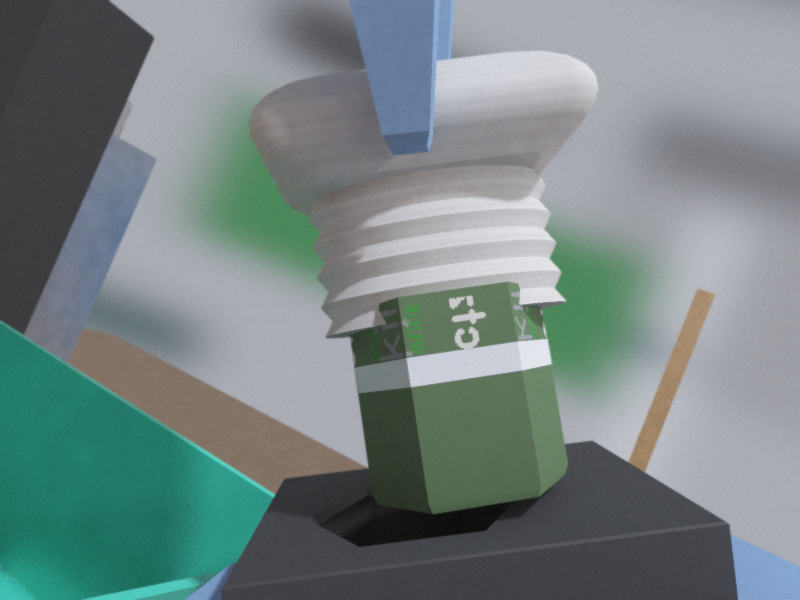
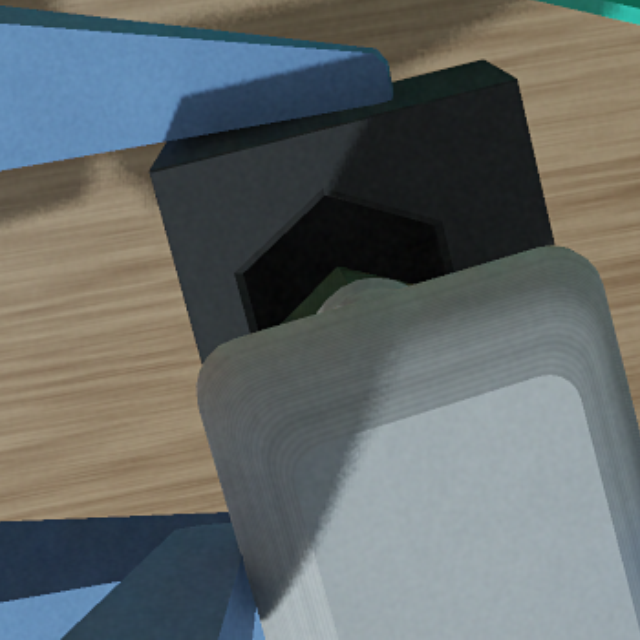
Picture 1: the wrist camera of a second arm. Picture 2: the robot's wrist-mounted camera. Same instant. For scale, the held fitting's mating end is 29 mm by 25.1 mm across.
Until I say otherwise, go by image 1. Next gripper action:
Swing the held fitting's rear end 2 deg right and 6 deg to the near side, pivoting on its leading end. Move the held fitting 8.4 mm left. Then push it straight in.

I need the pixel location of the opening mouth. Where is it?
(416, 506)

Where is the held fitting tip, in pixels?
(472, 489)

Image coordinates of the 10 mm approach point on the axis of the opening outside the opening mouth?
(408, 438)

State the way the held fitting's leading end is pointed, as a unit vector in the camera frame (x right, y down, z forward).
[0.15, 0.98, -0.10]

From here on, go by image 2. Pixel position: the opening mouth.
(352, 305)

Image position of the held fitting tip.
(365, 370)

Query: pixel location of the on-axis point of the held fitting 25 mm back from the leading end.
(400, 439)

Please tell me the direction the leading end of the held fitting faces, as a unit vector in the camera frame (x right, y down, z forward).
[-0.13, -0.08, 0.99]

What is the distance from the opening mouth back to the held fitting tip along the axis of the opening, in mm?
1.6

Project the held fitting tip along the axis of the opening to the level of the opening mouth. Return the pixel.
(364, 366)

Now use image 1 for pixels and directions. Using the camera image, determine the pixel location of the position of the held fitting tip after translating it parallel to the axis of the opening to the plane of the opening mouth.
(473, 500)

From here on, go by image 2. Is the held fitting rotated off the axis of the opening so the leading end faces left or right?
left

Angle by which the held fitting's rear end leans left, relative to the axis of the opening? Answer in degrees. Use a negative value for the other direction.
-6

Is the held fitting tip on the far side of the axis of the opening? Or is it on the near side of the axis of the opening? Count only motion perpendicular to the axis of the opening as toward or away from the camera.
far side

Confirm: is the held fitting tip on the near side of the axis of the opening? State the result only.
no
